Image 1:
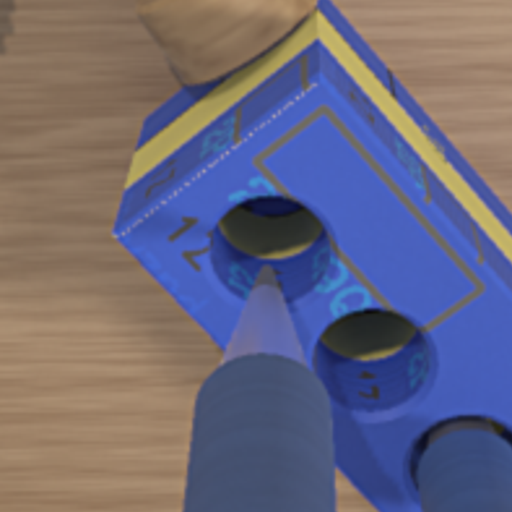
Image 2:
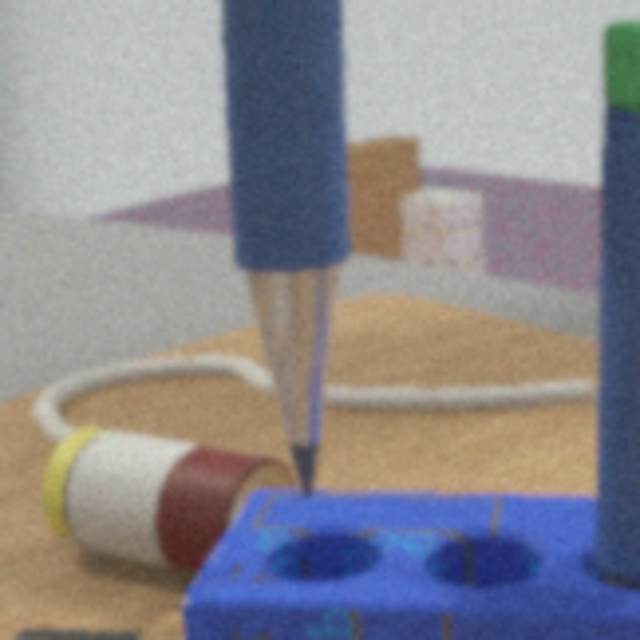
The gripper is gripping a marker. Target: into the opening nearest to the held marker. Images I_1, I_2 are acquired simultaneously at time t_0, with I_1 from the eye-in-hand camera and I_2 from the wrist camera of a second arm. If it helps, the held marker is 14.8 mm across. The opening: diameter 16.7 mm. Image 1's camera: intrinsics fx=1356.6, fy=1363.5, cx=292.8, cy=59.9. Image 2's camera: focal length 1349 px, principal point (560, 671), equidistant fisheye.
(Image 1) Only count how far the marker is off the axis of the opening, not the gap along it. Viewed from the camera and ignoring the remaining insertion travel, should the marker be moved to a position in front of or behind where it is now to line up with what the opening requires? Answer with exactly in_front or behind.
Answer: behind
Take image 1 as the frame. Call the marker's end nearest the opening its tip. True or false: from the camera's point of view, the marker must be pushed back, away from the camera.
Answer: True
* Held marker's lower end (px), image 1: (266, 269)
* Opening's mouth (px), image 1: (269, 254)
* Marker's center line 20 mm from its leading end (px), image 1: (264, 351)
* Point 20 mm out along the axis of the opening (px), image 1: (267, 330)
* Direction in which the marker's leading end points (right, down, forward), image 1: [-0.01, -0.33, 0.95]
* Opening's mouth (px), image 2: (321, 551)
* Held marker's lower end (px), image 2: (307, 495)
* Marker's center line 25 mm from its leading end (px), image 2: (295, 316)
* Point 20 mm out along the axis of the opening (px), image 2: (311, 413)
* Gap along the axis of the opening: 7.9 mm
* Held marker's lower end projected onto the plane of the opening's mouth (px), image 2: (312, 548)
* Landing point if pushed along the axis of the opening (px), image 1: (267, 242)
